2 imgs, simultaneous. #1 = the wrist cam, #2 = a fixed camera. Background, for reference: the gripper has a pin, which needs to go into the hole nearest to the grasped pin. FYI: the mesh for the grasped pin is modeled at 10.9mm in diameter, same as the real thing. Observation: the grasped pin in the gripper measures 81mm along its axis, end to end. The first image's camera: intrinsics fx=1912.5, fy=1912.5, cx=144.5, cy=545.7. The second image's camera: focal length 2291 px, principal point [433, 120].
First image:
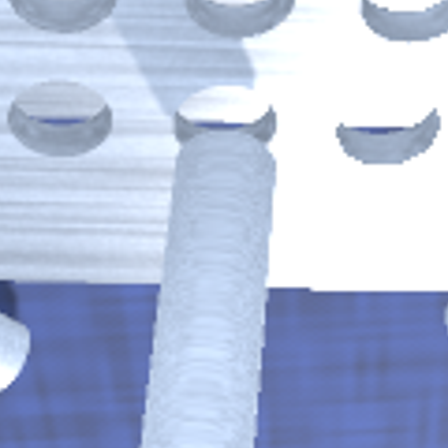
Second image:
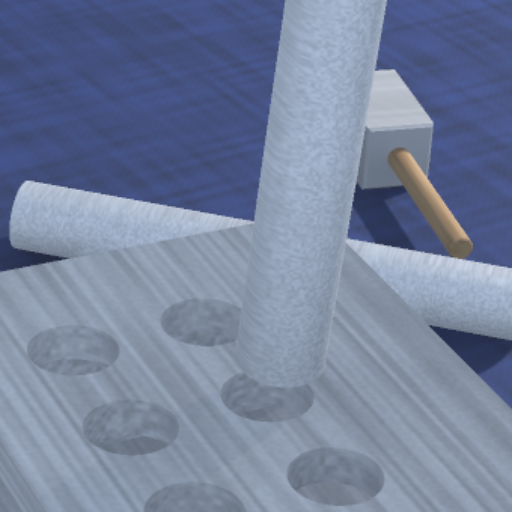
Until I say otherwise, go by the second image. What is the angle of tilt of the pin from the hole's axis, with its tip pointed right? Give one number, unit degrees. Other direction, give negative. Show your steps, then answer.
Tip at [280, 358]
30 mm back along its center line: [312, 150]
If it were straight, that would be at [297, 136]
The difference has a component of 16.0 px right
At about 8.83 px/mm, that's 16.0 / 8.83 = 1.8 mm
Its tail end leans asin(1.8 / 30) = 3° that way, so its tip points left
Final answer: -3

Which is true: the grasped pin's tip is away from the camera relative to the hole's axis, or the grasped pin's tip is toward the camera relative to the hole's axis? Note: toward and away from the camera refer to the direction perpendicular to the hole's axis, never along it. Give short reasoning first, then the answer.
The second image: tip at [280, 358], hole at [267, 395]
The first image: tip at [226, 166], hole at [225, 124]
Let g be the gap along the axis, d the offset away from the second image's camera, and s the offset to the right in the second image
s ≈ 1.2 mm
In the second image it looks 4.4 mm out along the axis: 0.83 g + 0.56 d = 4.4
In the first image it looks -0.1 mm across the axis (right is positive): 0.81 d - 0.58 s = -0.1
Solving: g = 4.8 mm, d = 0.7 mm
Final answer: Away

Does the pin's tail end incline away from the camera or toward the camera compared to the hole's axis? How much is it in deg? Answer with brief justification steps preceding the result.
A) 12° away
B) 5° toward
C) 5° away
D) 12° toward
If it were straight, the pin would be seen about 57° from end-on
It's seen about 52° from end-on
Its tail end leans 57 - 52 = 5° toward the camera, so its tip points away from the camera
Final answer: B

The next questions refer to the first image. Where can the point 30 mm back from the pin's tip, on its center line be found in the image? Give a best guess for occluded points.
[203, 389]

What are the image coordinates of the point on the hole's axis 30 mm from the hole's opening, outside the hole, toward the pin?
[235, 341]

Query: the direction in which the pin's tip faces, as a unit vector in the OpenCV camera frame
[0.10, -0.84, 0.54]

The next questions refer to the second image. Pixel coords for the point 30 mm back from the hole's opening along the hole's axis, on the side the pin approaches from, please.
[283, 176]

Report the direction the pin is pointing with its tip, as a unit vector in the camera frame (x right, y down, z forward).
[-0.16, 0.84, 0.52]

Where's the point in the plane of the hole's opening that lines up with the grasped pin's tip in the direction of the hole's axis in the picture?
[277, 392]

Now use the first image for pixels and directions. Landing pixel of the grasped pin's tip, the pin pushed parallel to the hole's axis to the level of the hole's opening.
[224, 134]

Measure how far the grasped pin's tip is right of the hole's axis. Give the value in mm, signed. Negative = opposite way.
-0.1

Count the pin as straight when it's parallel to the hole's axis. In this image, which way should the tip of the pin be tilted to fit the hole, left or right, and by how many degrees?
Left, 6 degrees
